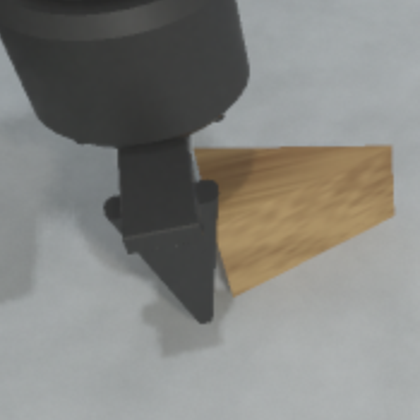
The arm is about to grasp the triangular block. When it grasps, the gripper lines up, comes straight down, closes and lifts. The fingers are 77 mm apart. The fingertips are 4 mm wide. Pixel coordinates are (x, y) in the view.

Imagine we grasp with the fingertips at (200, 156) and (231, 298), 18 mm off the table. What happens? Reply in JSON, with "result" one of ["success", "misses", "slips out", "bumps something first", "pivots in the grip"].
{"result": "success"}
